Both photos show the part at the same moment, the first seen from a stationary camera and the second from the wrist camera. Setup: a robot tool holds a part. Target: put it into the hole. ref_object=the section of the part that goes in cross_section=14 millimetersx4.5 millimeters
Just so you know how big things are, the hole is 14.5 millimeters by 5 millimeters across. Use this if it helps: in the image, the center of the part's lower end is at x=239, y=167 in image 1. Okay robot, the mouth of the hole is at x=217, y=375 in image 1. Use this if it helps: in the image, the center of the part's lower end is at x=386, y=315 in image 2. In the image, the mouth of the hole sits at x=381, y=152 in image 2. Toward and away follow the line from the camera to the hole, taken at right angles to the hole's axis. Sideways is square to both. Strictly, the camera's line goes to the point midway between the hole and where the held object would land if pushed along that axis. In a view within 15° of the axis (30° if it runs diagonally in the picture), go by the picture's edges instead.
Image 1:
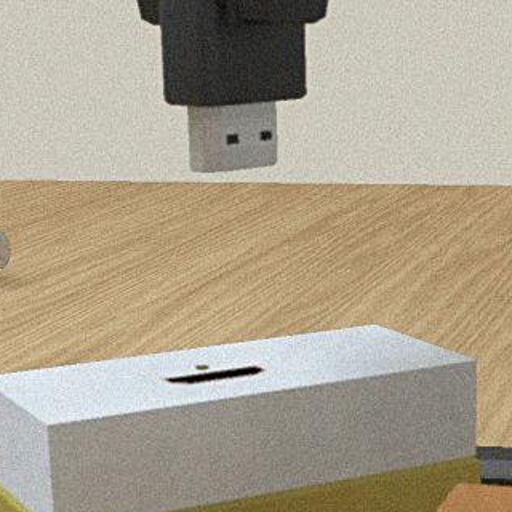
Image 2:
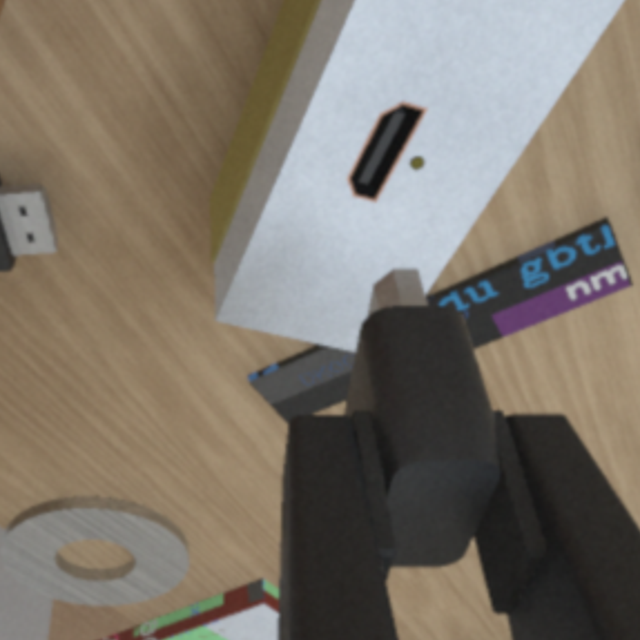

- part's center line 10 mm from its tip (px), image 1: x=236, y=94
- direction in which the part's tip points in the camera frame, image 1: [0.02, 0.96, 0.27]
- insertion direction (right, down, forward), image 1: [0.02, 0.96, 0.27]
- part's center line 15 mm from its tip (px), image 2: x=408, y=414
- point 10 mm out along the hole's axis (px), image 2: x=393, y=195
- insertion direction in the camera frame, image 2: [0.01, -0.75, 0.67]
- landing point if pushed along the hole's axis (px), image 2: x=354, y=169
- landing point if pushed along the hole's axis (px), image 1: x=246, y=376
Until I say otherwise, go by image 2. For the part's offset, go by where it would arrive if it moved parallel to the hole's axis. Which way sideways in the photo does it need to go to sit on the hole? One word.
right
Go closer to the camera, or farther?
Closer.
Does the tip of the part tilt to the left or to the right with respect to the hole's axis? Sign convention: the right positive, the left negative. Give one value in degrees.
0
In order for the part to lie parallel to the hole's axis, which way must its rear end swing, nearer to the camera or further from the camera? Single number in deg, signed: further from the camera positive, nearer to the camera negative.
0
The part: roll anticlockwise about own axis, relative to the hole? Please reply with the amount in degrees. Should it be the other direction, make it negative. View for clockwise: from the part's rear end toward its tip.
17
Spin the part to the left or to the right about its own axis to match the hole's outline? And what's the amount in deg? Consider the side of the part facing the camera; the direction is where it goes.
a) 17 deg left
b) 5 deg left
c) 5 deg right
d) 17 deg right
d
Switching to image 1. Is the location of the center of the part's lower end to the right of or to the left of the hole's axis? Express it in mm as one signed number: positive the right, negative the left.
4.2
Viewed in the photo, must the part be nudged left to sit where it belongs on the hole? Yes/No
Yes
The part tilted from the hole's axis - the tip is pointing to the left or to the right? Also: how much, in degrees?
0 deg
